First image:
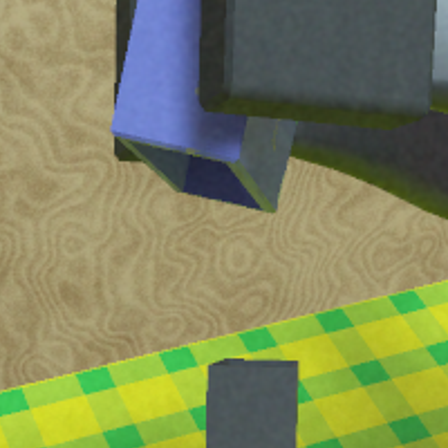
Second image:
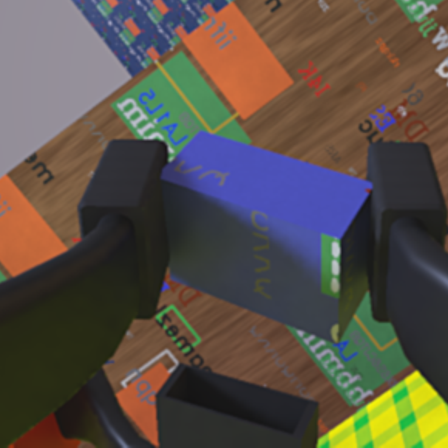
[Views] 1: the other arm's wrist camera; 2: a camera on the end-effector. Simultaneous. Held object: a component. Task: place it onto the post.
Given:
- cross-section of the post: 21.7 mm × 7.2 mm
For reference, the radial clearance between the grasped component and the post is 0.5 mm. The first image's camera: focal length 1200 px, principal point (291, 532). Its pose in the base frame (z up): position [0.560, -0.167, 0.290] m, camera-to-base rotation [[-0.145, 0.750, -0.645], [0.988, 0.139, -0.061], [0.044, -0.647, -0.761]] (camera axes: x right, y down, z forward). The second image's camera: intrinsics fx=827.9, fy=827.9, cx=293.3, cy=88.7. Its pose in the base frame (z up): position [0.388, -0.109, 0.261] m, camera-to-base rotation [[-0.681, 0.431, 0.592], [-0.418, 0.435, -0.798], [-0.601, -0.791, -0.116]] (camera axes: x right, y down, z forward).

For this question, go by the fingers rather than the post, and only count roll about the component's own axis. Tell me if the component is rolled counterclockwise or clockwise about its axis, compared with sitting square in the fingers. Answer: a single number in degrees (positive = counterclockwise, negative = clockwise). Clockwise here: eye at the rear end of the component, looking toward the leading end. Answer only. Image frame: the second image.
-26

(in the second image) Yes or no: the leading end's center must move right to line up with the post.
no

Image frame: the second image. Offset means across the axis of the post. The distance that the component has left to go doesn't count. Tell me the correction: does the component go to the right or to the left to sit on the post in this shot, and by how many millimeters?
To the left, 5 millimeters

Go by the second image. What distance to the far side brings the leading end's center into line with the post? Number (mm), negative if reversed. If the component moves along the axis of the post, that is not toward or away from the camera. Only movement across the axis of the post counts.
-4

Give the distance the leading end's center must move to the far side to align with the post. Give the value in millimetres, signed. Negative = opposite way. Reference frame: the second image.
-4

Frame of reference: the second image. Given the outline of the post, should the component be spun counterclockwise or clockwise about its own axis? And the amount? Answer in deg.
counterclockwise, 6 degrees

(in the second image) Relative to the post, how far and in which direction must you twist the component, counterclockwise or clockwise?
Twist it 6° counterclockwise.

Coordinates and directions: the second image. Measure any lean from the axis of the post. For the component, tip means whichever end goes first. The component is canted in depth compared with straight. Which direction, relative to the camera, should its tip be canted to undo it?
Toward the camera

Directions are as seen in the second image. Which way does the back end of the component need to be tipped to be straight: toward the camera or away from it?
The back end needs to be tipped away from the camera.

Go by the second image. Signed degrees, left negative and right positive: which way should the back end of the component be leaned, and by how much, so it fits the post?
+2°

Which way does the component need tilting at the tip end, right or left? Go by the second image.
Left
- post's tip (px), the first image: (257, 362)
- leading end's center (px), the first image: (201, 179)
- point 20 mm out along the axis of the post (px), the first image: (263, 129)
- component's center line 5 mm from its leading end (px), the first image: (214, 122)
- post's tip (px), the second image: (236, 398)
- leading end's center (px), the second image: (269, 285)
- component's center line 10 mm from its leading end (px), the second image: (266, 231)
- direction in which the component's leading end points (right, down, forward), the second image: [0.02, 0.82, 0.57]
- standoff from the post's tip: 16 mm
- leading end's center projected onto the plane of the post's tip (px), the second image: (269, 377)
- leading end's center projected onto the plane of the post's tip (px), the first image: (199, 360)
